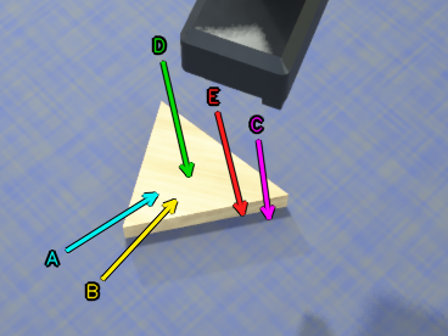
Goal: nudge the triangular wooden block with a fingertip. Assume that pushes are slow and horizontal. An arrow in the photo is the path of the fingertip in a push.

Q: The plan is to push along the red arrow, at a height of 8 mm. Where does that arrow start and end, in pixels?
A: From [217, 113] to [242, 213]

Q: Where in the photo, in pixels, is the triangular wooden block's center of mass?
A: [191, 179]

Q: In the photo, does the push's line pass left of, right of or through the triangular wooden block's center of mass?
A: Right of it

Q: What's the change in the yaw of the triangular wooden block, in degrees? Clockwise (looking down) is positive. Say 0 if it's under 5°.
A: 29
